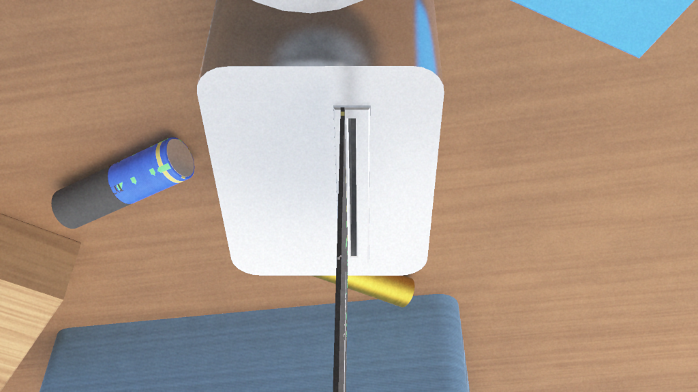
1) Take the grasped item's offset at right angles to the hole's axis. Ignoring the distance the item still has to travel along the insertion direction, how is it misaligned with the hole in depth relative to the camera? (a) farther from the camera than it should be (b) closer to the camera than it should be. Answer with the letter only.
b
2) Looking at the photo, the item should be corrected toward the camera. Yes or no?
No
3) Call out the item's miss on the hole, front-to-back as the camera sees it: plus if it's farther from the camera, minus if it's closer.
-14 mm
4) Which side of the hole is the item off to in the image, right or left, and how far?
Left, 2 mm
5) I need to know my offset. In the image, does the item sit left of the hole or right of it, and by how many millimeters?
Left of it, 2 mm
